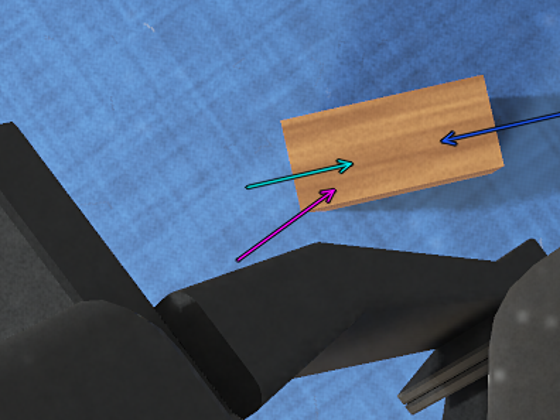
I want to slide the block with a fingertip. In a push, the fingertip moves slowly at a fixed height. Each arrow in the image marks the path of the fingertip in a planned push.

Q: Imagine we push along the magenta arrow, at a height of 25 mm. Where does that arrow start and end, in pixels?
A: From (238, 260) to (333, 190)

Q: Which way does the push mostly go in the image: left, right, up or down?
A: right

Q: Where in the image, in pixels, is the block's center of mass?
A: (396, 149)

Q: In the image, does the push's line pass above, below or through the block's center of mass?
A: Through it

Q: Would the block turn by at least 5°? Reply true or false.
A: false
